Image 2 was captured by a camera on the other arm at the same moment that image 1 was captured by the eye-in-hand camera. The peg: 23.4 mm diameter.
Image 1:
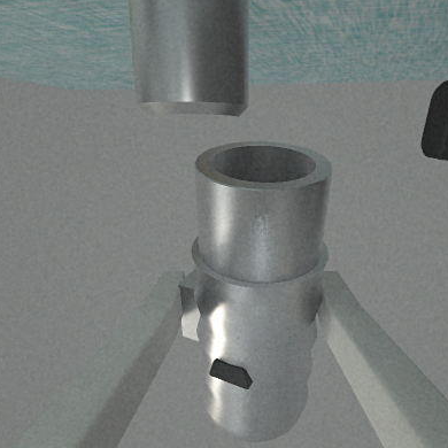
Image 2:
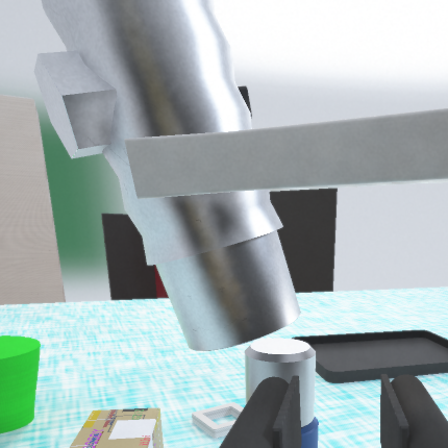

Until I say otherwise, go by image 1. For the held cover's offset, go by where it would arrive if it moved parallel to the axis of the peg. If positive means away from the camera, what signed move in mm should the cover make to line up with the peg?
-10.7 mm
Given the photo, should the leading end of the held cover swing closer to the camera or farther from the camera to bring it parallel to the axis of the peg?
Farther
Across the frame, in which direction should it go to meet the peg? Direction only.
left
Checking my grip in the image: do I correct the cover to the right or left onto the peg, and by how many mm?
Left, 15.8 mm
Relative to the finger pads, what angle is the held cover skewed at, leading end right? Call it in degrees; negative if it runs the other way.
1
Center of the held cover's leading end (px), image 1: [263, 162]
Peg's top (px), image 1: [192, 116]
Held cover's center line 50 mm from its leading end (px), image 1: [257, 320]
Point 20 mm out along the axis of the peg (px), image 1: [195, 211]
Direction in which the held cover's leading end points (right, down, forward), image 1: [0.02, -0.82, -0.57]
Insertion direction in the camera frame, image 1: [0.01, -0.95, -0.30]
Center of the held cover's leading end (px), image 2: [245, 328]
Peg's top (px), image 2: [280, 345]
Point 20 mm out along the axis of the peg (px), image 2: [280, 284]
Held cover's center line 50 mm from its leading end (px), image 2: [180, 141]
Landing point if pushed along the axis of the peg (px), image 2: [246, 360]
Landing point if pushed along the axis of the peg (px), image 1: [264, 119]
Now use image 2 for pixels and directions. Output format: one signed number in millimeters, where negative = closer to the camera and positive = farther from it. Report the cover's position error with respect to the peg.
-15.9
